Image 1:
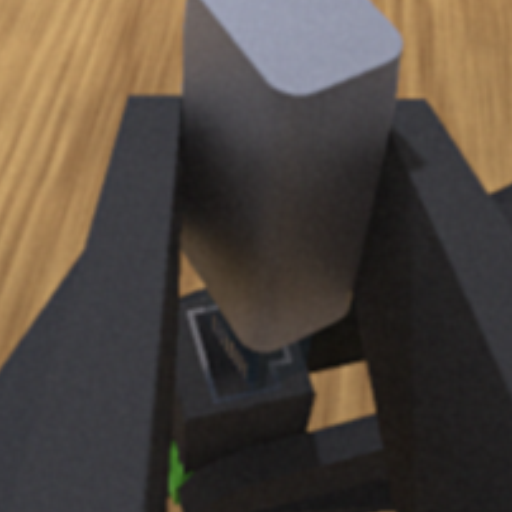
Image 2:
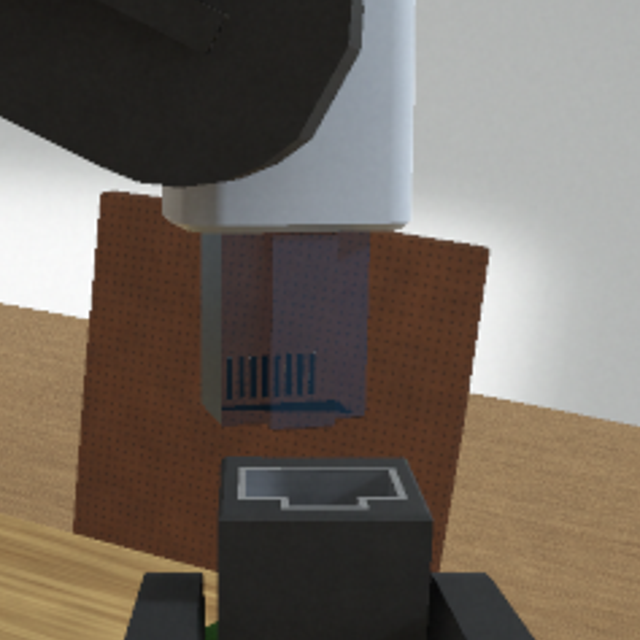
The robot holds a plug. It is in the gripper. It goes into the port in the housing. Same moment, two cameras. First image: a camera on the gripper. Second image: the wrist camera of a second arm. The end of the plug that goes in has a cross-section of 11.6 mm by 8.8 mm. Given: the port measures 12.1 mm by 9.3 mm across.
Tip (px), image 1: (253, 344)
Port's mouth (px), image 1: (233, 349)
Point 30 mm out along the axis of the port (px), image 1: (247, 202)
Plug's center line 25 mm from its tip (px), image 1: (269, 218)
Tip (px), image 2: (282, 412)
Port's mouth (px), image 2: (320, 483)
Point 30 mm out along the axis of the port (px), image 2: (326, 112)
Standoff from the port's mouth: 6 mm
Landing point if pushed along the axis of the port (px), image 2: (281, 488)
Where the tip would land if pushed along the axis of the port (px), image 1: (250, 370)
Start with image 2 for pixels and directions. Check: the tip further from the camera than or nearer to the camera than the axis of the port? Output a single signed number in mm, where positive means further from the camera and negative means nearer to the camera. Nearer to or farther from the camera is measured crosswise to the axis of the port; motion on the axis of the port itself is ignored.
-1
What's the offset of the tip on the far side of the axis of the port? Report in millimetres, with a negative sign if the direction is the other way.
-1
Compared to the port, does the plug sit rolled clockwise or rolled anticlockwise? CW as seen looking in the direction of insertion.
Anticlockwise
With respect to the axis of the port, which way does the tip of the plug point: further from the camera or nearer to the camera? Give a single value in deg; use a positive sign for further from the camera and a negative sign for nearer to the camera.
0
